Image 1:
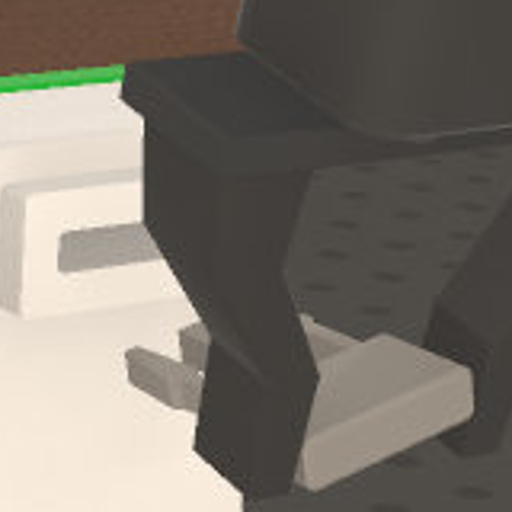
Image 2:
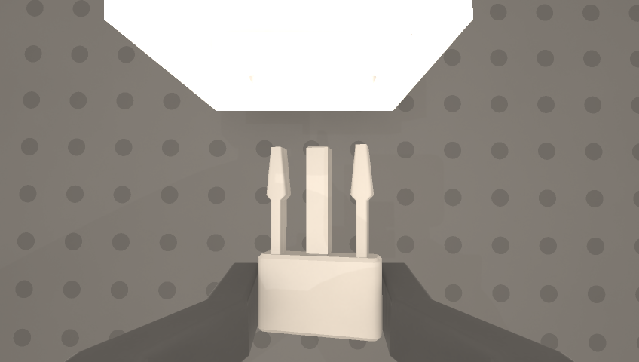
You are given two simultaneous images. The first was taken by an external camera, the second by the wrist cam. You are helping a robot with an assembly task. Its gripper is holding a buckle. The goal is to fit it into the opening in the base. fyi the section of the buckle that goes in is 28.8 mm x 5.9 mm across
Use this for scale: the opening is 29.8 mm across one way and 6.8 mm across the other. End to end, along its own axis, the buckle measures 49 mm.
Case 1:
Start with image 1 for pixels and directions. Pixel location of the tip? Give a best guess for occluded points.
(192, 340)

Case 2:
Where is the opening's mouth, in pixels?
(134, 243)

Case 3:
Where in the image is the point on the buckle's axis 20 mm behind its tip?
(271, 375)

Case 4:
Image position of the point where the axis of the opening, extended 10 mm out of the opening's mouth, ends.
(172, 258)

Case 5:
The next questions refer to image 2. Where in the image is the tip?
(319, 146)

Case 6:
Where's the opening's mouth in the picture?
(312, 80)

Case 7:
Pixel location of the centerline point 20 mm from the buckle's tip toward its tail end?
(319, 221)

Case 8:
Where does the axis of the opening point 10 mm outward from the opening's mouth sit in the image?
(312, 121)

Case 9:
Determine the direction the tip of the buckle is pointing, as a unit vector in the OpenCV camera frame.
[0.00, -1.00, 0.04]

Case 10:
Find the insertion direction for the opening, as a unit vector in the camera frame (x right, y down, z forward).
[0.00, -1.00, 0.04]

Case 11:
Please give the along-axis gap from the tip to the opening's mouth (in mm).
14.4

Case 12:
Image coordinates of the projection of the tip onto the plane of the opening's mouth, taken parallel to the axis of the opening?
(319, 94)

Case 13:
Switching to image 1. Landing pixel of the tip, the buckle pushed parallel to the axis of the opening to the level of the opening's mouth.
(138, 315)

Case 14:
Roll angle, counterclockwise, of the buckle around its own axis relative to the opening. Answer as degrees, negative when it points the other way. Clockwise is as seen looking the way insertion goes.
13

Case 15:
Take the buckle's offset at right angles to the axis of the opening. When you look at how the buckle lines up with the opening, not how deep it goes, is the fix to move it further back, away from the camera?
No

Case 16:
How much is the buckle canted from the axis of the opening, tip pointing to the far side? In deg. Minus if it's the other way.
0

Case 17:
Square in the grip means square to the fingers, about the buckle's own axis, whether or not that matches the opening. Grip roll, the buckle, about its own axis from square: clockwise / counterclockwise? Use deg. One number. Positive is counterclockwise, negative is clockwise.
13

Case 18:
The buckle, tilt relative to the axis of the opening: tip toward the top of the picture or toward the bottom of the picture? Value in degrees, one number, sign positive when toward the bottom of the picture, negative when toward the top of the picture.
0

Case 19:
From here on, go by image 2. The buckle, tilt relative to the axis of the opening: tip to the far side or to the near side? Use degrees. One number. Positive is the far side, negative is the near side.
0

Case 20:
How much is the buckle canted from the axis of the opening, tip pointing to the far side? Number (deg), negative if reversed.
0
